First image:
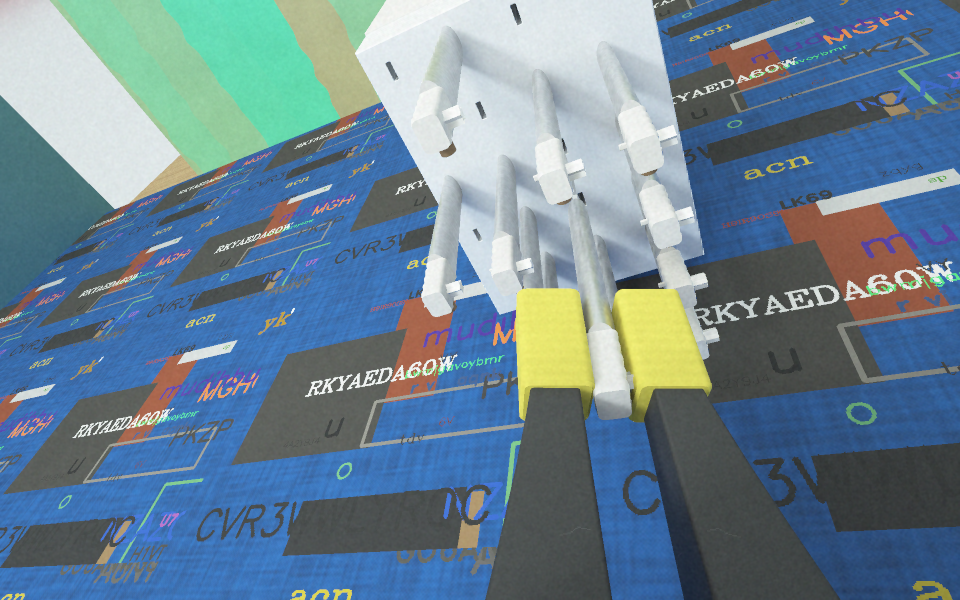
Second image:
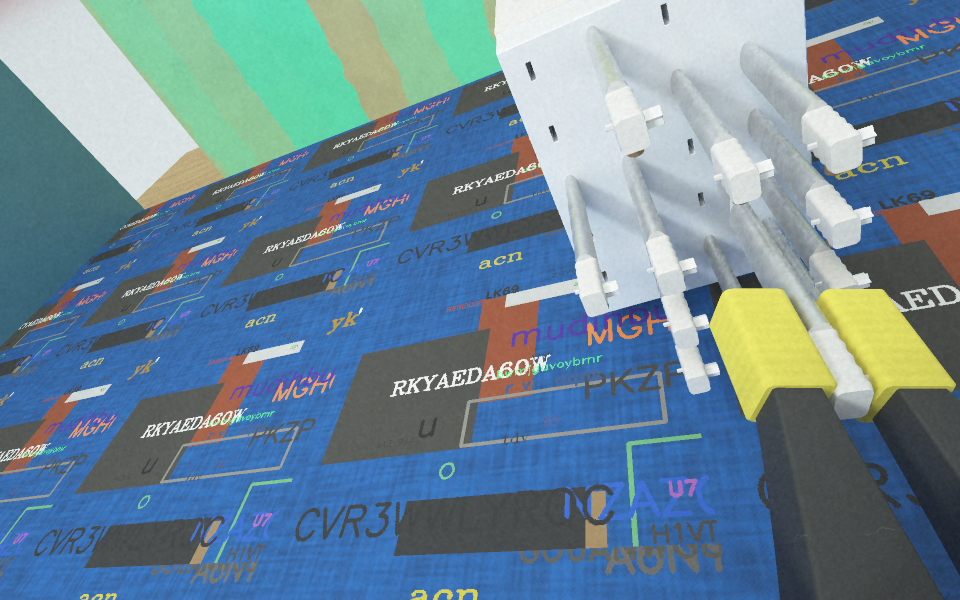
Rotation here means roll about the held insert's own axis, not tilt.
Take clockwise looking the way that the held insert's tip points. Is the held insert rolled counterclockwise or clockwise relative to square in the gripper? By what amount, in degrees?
13.9° counterclockwise
